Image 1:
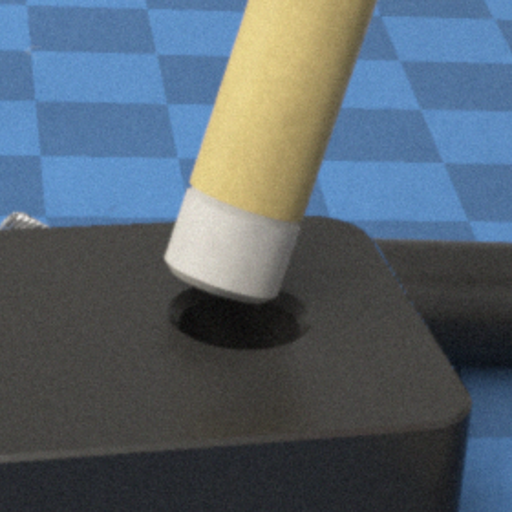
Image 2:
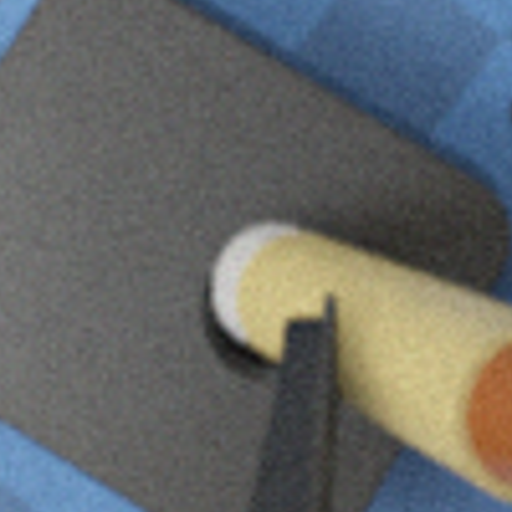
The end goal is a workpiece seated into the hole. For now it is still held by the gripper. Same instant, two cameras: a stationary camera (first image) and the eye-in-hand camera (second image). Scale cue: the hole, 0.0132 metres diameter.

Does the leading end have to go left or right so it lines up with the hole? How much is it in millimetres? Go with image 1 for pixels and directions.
Right, 2.5 mm

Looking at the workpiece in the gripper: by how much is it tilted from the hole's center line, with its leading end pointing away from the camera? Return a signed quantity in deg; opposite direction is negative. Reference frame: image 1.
-16

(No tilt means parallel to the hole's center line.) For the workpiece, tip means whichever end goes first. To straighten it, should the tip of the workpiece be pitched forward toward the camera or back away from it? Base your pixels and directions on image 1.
The tip should be pitched back away from the camera.

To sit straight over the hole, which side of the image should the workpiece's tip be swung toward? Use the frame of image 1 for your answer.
Right

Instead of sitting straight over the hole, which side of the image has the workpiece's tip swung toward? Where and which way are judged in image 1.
Left

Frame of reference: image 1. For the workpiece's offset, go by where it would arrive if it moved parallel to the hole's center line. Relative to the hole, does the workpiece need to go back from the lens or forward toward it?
Forward toward the lens, 2.1 mm.

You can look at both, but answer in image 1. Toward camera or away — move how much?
2.1 mm toward the camera.
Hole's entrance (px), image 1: (240, 314)
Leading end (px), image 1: (218, 284)
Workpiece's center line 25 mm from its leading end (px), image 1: (291, 64)
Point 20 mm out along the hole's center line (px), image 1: (250, 145)
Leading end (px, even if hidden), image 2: (268, 282)
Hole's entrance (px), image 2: (272, 310)
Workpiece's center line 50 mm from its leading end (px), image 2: (432, 362)
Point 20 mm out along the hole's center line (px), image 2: (253, 342)
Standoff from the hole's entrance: 2.4 mm
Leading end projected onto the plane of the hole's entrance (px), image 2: (270, 279)
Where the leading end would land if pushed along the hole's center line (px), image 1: (217, 304)
